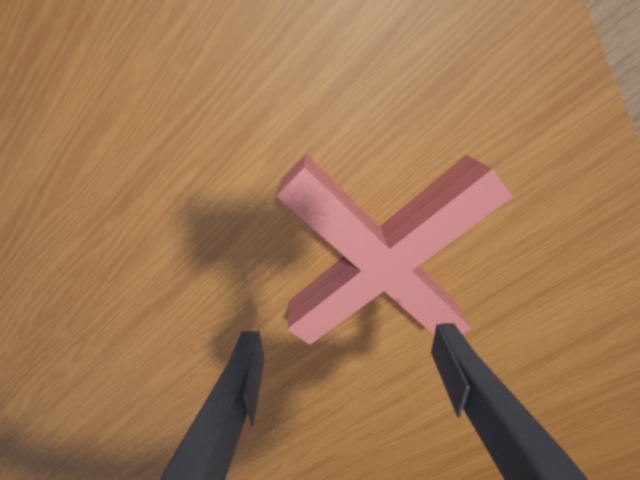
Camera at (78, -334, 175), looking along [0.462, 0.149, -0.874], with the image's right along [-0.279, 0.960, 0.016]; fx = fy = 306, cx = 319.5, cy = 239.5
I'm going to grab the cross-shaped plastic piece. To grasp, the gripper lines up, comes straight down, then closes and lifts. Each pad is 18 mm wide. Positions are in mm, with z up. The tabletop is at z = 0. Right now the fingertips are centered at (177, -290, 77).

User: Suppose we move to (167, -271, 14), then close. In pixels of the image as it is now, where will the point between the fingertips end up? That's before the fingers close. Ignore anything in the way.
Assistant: (372, 258)

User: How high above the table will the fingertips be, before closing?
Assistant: 14 mm

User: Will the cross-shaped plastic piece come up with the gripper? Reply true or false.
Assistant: true

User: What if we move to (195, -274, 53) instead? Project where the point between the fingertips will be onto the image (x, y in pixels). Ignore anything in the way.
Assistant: (360, 336)

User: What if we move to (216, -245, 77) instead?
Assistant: (403, 408)

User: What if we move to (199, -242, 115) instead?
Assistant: (453, 476)

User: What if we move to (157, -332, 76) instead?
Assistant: (266, 287)
